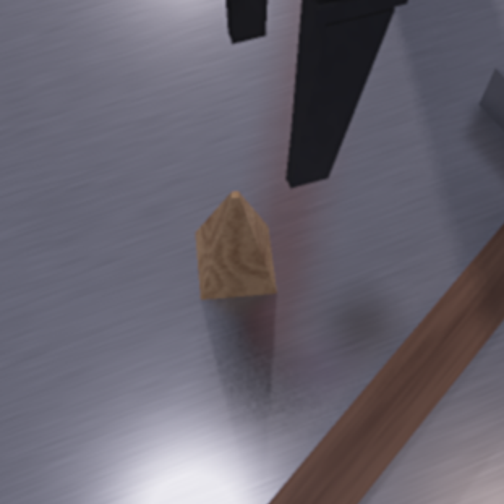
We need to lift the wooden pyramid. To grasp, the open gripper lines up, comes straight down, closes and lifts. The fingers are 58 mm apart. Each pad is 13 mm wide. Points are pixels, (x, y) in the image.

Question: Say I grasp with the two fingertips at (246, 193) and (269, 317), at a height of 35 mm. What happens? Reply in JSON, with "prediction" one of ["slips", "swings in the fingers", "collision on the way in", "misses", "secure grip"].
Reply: {"prediction": "secure grip"}
